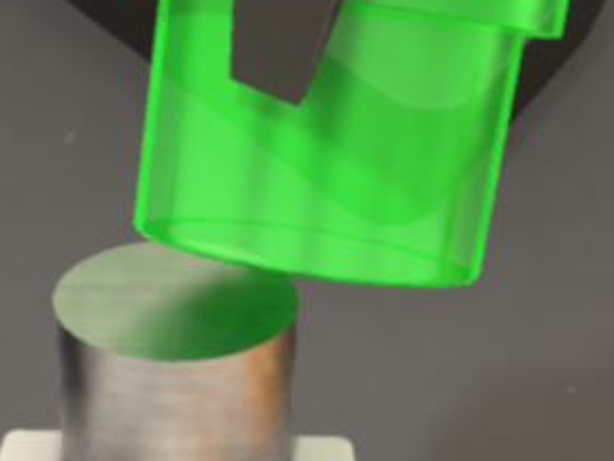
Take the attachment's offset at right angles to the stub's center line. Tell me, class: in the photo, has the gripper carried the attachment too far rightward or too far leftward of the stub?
It has carried it too far rightward.
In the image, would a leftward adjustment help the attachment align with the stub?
Yes
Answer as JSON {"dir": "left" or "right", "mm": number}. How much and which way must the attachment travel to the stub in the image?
{"dir": "left", "mm": 12}
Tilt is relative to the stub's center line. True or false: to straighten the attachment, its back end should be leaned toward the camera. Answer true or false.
true
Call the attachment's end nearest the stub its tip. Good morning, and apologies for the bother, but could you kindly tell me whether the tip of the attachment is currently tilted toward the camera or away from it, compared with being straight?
Toward
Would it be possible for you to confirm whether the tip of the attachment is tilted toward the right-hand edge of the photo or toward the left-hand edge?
It is tilted toward the left-hand edge.
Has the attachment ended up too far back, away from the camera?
No
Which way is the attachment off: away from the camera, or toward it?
toward
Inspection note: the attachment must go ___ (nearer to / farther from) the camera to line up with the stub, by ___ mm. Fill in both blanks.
Farther from, 4 mm
